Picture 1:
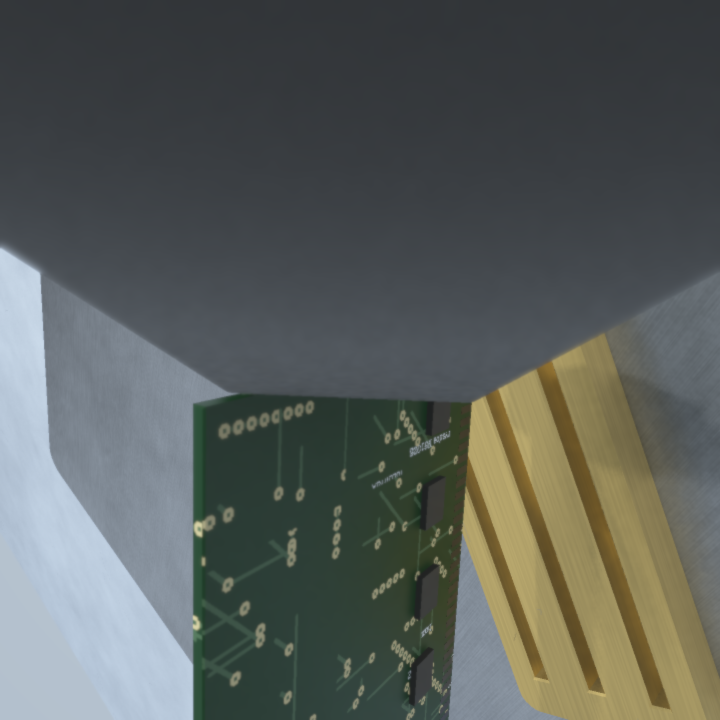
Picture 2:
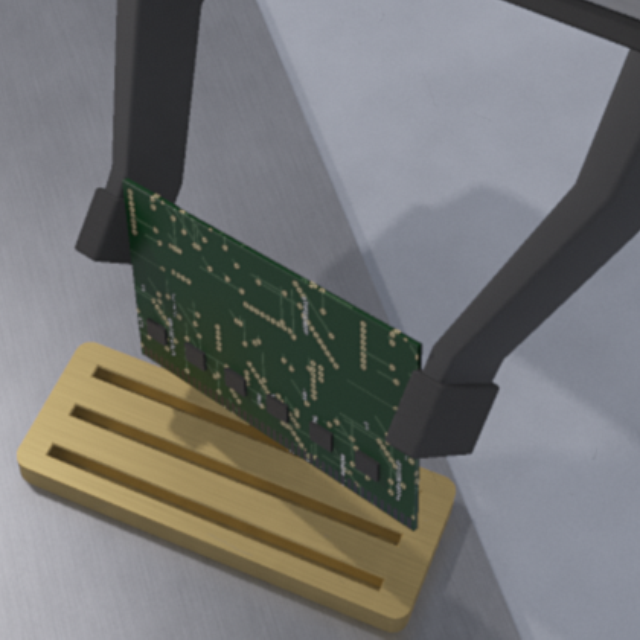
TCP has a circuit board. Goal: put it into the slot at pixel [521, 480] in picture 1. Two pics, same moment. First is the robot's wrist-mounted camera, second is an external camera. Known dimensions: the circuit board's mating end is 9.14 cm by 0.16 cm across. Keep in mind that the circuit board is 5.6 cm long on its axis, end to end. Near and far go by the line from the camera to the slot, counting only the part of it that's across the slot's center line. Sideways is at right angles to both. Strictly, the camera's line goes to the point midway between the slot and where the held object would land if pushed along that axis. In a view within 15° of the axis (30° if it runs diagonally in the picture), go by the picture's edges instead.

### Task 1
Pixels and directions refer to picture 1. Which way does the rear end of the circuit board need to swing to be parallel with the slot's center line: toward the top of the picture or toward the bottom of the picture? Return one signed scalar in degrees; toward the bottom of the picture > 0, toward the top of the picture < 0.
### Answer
+0.3
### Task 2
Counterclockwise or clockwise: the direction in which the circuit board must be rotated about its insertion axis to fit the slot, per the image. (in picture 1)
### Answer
counterclockwise
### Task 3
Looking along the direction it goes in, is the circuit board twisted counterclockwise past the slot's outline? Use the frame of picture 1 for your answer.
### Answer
No.
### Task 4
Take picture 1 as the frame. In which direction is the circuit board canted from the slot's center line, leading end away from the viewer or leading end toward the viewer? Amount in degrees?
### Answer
16.6 degrees away
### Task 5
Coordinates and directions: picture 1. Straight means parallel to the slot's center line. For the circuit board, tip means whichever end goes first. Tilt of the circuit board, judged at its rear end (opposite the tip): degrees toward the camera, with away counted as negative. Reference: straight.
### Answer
16.6°
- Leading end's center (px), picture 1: (452, 611)
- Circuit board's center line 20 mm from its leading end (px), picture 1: (390, 671)
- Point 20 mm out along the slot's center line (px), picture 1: (461, 529)
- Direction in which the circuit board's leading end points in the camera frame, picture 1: [0.56, -0.11, 0.82]
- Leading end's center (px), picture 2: (270, 435)
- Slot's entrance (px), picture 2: (231, 472)
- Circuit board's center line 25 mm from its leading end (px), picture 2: (266, 359)
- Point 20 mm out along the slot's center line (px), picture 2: (230, 434)
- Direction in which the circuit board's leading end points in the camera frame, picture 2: [0.06, 0.81, 0.58]
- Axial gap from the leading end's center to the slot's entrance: 28.1 mm
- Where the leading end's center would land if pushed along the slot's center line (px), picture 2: (269, 488)
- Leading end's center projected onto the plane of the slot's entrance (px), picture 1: (537, 530)
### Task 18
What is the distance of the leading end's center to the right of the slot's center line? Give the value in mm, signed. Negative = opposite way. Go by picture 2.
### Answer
+9.8
